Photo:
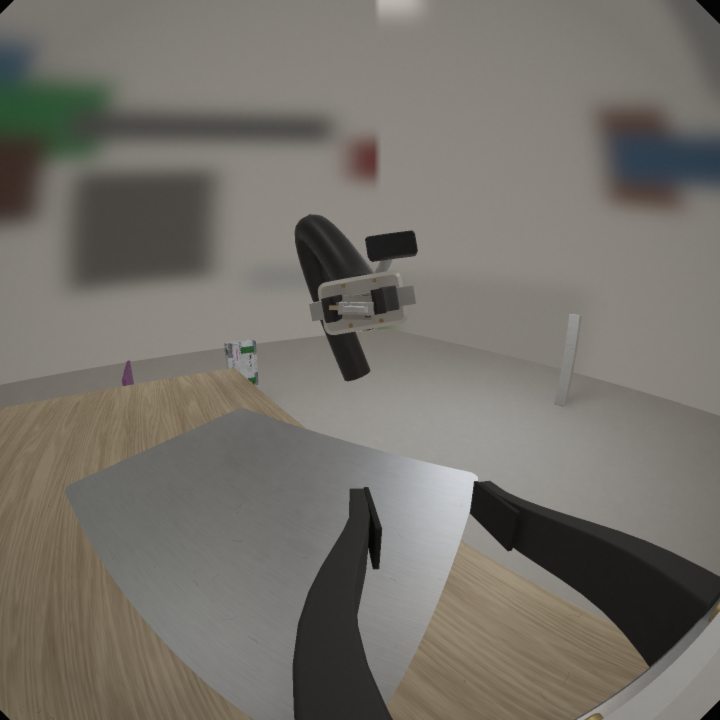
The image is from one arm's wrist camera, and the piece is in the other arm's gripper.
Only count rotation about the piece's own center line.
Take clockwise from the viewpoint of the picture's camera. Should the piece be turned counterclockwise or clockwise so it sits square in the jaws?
counterclockwise

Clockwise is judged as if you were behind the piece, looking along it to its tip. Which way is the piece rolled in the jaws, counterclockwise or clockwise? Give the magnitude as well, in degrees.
counterclockwise, 11°
